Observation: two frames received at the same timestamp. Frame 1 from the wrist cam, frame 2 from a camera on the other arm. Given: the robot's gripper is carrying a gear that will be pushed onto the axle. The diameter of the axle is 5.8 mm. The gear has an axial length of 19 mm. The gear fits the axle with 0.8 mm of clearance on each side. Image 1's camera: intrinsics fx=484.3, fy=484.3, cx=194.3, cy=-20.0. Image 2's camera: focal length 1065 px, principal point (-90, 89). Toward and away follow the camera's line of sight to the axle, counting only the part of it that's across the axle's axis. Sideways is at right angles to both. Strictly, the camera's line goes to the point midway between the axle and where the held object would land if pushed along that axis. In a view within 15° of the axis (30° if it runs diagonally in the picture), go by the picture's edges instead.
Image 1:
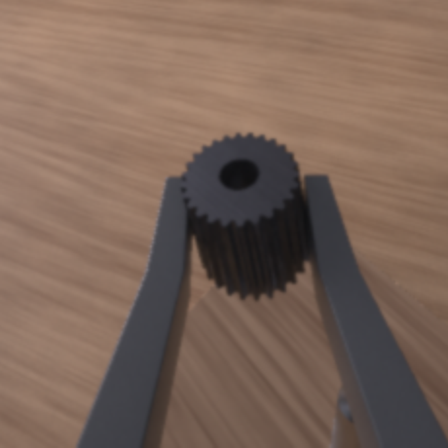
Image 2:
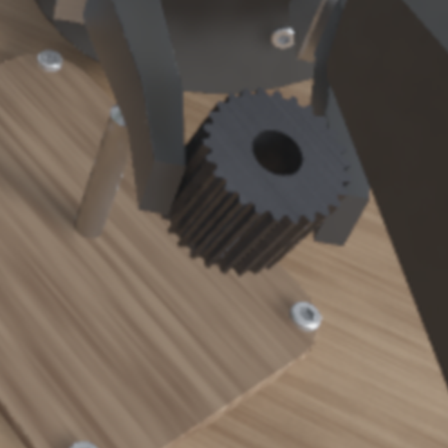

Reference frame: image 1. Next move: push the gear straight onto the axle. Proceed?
Not yet. Swing the gear's top 7 deg right and 10 deg towards the camera, pivoting on its bottom. Shift the gear 18.2 mm right and 19.5 mm towards the camera. Then slide it straight on.
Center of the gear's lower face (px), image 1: (254, 245)
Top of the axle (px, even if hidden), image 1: (357, 399)
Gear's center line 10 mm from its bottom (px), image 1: (246, 208)
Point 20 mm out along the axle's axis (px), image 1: (368, 348)
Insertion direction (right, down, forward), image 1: [0.11, 0.82, 0.56]
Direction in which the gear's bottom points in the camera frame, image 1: [0.19, 0.90, 0.38]
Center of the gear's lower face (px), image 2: (225, 210)
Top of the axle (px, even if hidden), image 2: (128, 109)
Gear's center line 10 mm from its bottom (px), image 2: (252, 181)
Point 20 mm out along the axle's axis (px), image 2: (158, 24)
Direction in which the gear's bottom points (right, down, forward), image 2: [-0.15, 0.53, 0.83]
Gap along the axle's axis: 4.2 mm
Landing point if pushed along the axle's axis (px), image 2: (217, 227)
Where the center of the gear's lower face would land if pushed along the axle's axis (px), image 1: (255, 256)
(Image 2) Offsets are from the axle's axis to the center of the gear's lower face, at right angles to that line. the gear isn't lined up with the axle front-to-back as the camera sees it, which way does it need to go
back, away from the camera
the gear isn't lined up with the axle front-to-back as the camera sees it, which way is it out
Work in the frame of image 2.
forward, toward the camera
